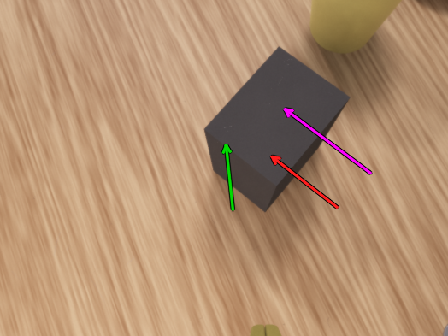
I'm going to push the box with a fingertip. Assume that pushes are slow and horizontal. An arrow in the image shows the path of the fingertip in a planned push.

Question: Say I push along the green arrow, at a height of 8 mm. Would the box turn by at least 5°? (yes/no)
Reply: yes
